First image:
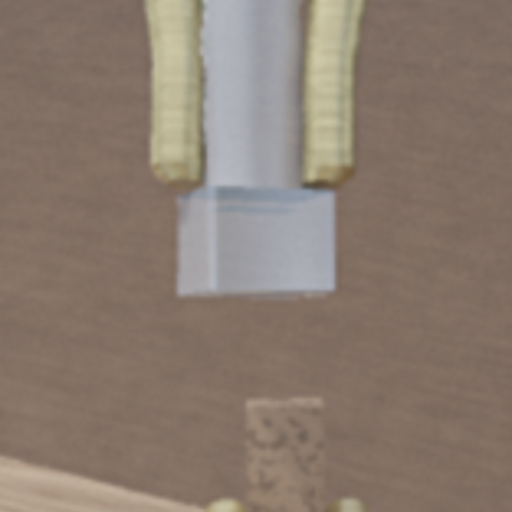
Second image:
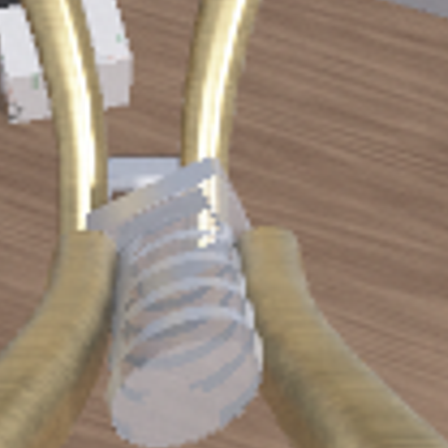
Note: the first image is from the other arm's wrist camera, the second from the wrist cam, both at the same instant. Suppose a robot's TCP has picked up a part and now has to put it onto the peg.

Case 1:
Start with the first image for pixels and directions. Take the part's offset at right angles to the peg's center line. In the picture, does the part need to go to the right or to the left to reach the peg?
It needs to go to the right.
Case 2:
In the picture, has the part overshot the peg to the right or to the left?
It has overshot to the left.
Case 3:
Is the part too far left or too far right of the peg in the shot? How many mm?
Left, 3.8 mm
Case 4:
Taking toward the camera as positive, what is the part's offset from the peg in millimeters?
2.7 mm
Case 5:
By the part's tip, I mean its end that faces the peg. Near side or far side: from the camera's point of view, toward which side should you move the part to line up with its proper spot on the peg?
Far side
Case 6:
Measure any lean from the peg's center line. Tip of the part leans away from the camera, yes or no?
No
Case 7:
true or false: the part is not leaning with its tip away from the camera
true
